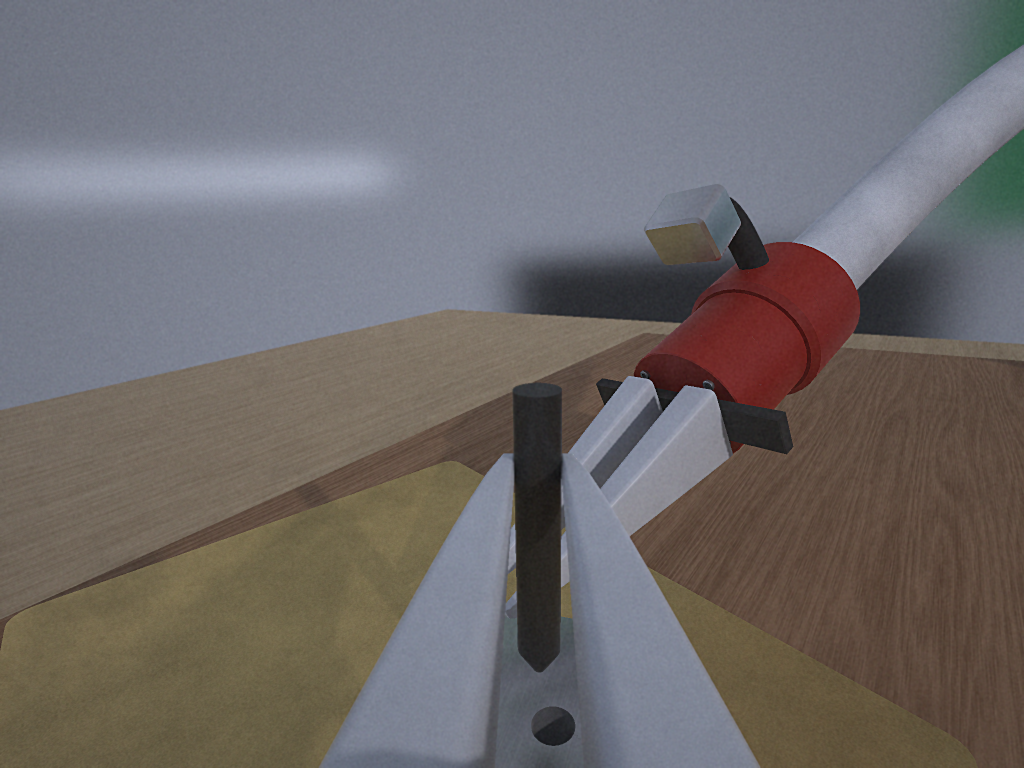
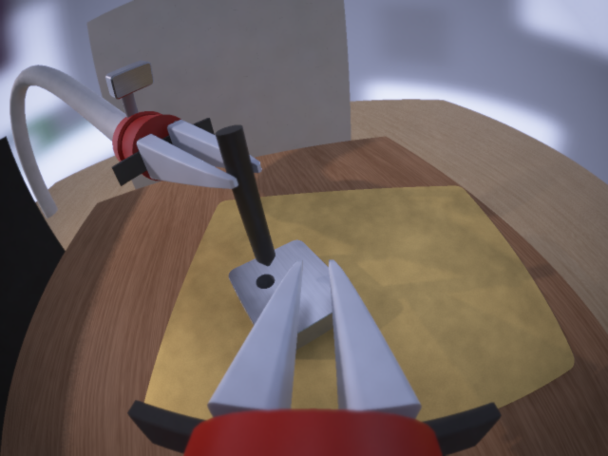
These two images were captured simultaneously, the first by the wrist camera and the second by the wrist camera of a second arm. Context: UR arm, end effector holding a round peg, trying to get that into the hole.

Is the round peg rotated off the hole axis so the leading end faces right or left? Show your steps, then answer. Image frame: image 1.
Leading end at [539, 667]
50 mm back along its center line: [538, 527]
If it were straight, that would be at [531, 527]
The difference has a component of 7.1 px right
At about 3.46 px/mm, that's 7.1 / 3.46 = 2.1 mm
Its rear end leans asin(2.1 / 50) = 2° that way, so its leading end points left
=> Left
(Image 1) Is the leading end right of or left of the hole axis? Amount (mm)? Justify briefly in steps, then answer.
Leading end at [539, 667], hole at [553, 725]
Gap along the axis ≈ 18.1 mm
Pushed straight in, it lands at [541, 713]
Its miss has a component of 10.4 px left
Scale that way ≈ 3.13 px/mm
Offset = 10.4 / 3.13 = 3.3 mm
=> Left, 3.3 mm
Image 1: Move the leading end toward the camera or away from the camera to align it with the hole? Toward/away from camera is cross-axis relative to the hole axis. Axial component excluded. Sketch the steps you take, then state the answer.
Image 1: leading end at [539, 667], hole at [553, 725]
Image 2: leading end at [268, 264], hole at [265, 281]
Let g be the gap along the axis, d the offset away from image 1's camera, and s the offset to the right in image 1
s ≈ -3.3 mm
In image 1 it looks 15.4 mm out along the axis: 0.66 g + 0.75 d + 0.01 s = 15.4
In image 2 it looks 10.4 mm out along the axis: 0.66 g - 0.64 d - 0.39 s = 10.4
Solving: g = 18.2 mm, d = 4.5 mm
=> Toward
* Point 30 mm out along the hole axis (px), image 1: [549, 647]
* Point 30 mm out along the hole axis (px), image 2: [256, 251]
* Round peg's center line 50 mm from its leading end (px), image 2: [248, 202]
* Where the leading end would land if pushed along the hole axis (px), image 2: [273, 281]
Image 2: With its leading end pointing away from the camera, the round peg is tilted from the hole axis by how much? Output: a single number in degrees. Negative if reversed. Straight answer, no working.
1
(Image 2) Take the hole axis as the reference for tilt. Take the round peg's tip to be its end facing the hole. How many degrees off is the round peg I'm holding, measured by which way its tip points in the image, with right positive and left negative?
2°
